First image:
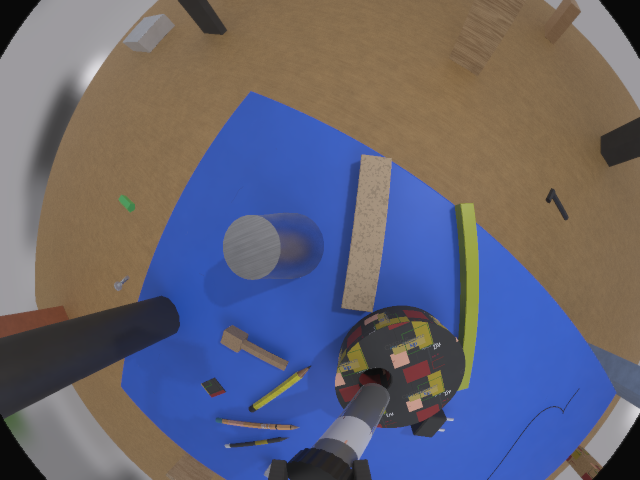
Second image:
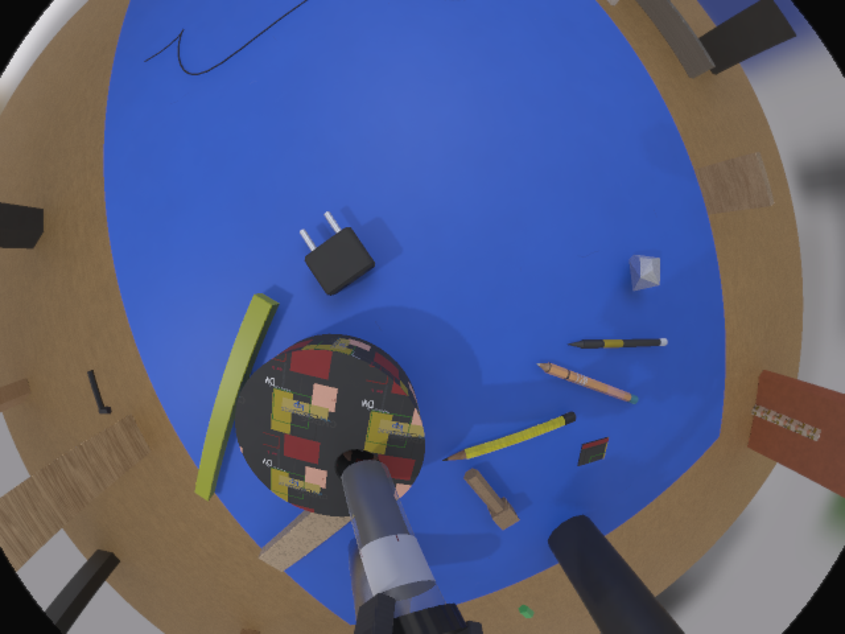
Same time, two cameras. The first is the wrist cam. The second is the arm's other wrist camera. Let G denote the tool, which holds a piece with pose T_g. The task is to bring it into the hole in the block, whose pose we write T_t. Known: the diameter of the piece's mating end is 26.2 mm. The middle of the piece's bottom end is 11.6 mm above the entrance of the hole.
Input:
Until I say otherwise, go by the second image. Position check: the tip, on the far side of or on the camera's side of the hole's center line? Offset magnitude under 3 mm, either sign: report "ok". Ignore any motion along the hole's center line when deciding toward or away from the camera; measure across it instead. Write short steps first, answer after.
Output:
The second image: tip at (364, 474), hole at (359, 469)
The first image: tip at (374, 395), hole at (375, 381)
Let g be the gap along the axis, d the offset away from the second image's camera, and s the offset to the right in the second image
s ≈ 3.7 mm
In the second image it looks 2.3 mm out along the axis: 0.59 g + 0.8 d - 0.01 s = 2.3
In the first image it looks 11.9 mm out along the axis: 0.58 g - 0.8 d + 0.18 s = 11.9
Solving: g = 11.6 mm, d = -5.6 mm
Answer: camera's side
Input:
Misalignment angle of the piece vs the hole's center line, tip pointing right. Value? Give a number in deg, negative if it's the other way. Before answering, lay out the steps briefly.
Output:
Tip at (364, 474)
50 mm back along its center line: (390, 553)
If it were straight, that would be at (358, 541)
The difference has a component of 34.7 px right
At about 2.37 px/mm, that's 34.7 / 2.37 = 14.6 mm
Its rear end leans asin(14.6 / 50) = 17° that way, so its tip points left
Answer: -17
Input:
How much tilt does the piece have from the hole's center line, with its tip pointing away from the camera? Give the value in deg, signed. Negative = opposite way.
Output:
-12
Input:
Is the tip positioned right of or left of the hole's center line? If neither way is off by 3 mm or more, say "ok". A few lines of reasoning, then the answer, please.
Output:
Tip at (364, 474), hole at (359, 469)
Gap along the axis ≈ 11.6 mm
Pushed straight in, it lands at (366, 462)
Its miss has a component of 6.3 px right
Scale that way ≈ 1.72 px/mm
Offset = 6.3 / 1.72 = 3.7 mm
Answer: right
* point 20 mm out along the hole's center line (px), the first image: (376, 395)
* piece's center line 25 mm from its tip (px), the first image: (363, 413)
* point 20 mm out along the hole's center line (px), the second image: (356, 490)
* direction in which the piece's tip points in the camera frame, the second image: [-0.35, -0.35, 0.87]
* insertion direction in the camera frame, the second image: [-0.10, -0.10, 0.99]
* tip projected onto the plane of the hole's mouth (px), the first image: (373, 387)
